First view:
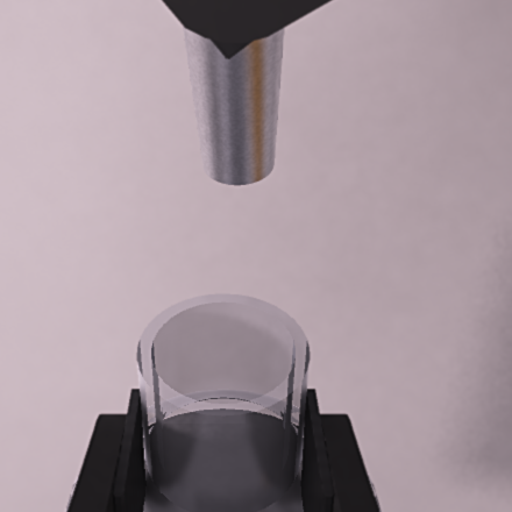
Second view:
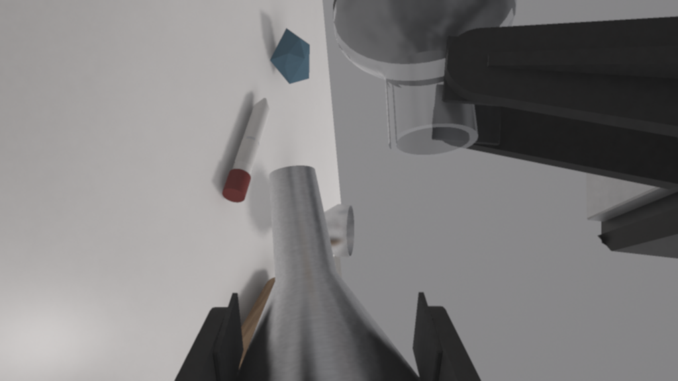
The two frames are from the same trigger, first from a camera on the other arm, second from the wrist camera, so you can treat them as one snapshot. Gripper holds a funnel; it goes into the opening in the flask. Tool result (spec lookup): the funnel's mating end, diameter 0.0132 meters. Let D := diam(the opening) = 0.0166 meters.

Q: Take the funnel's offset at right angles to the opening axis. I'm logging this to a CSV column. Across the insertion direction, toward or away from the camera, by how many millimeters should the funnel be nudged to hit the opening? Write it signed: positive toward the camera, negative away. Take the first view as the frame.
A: 32.2
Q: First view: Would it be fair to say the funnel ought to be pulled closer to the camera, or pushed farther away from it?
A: pulled
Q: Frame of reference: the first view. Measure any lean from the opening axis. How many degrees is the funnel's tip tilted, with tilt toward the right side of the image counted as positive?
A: 2°
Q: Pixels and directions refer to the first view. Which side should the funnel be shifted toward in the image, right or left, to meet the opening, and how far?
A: Left, 1.8 mm
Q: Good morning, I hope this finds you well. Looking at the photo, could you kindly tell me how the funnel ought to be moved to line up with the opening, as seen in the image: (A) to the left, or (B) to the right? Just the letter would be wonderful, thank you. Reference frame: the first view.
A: A
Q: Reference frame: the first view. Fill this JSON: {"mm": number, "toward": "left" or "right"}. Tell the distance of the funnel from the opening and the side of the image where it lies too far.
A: {"mm": 1.8, "toward": "right"}
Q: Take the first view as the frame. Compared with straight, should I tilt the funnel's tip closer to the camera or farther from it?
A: Closer to the camera.
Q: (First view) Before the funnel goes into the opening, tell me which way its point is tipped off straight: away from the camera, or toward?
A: Away
